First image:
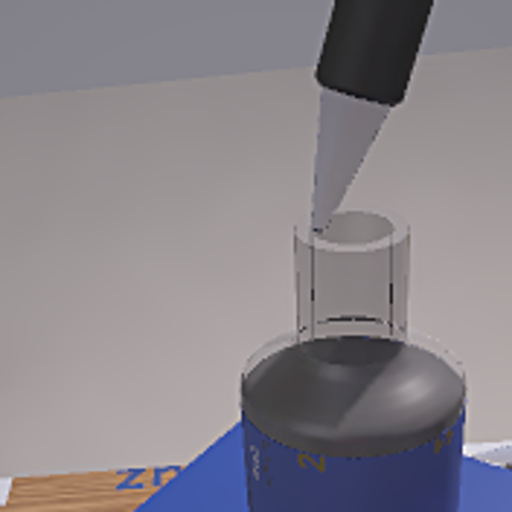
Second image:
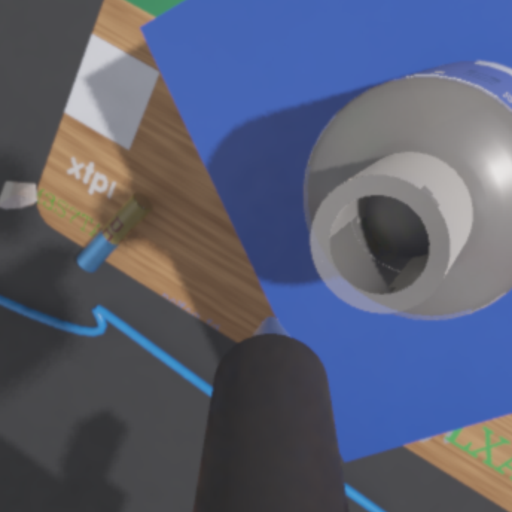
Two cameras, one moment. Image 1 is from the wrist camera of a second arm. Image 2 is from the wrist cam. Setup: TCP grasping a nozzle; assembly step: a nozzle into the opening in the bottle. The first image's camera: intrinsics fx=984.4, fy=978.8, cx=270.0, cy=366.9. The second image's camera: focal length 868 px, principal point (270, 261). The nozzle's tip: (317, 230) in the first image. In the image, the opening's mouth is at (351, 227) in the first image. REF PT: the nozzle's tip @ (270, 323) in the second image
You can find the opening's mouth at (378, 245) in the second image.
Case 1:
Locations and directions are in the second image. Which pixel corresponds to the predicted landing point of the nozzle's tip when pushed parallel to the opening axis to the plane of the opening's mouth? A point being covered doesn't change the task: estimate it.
(286, 309)
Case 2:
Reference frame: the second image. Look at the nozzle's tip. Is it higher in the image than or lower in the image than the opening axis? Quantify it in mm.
lower, 12.1 mm
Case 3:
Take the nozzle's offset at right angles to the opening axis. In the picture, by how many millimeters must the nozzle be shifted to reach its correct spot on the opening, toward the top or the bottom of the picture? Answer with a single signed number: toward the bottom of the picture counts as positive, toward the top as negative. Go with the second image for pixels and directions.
-12.1 mm
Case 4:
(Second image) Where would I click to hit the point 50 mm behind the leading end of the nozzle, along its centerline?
(270, 493)
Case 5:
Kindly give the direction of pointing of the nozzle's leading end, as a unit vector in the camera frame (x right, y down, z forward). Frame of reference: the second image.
[0.00, -0.27, 0.96]
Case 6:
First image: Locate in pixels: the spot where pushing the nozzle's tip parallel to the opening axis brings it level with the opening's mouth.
(318, 269)
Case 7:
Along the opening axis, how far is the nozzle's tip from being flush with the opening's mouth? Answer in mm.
7.5 mm
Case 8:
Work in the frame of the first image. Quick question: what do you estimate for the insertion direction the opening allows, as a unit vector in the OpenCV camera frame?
[0.05, 0.85, 0.52]
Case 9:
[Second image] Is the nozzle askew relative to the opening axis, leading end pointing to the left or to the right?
left
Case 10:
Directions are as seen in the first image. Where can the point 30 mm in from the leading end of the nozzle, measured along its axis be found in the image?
(369, 52)
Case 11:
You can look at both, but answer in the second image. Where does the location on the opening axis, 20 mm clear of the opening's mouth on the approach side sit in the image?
(343, 281)
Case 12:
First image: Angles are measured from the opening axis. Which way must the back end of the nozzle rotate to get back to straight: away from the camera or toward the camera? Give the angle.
Toward the camera, 11°
